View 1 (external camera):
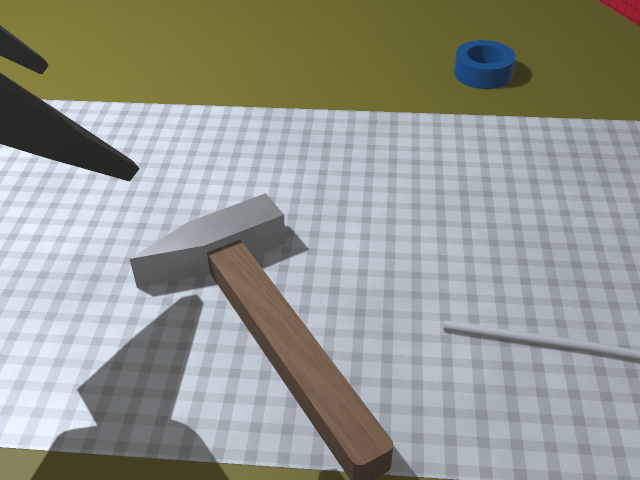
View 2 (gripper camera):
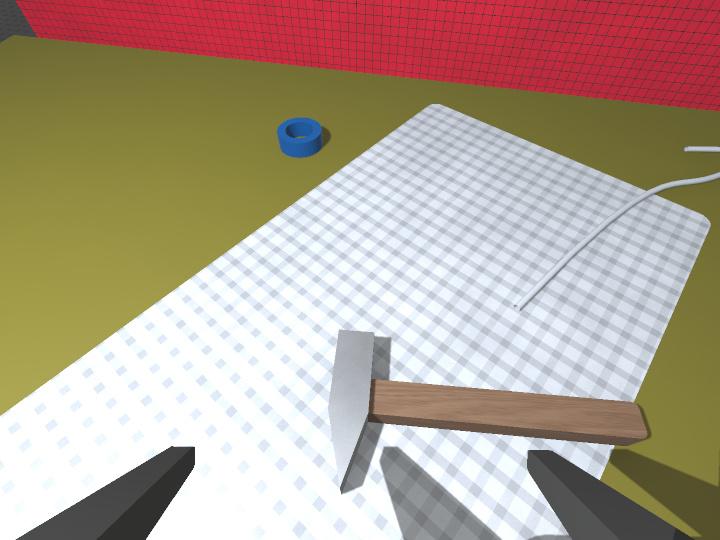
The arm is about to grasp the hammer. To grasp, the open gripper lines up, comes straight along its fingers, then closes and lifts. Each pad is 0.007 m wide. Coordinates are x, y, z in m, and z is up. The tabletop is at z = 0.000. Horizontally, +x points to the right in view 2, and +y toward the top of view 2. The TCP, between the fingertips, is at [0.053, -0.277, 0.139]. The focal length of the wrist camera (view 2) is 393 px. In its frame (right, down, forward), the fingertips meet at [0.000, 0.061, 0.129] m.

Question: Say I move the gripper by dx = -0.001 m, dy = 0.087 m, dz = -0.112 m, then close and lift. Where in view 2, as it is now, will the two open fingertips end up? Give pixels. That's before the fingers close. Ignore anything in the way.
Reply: [279, 355] and [437, 357]

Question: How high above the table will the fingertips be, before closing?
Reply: 0.028 m

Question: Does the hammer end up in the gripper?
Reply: No.
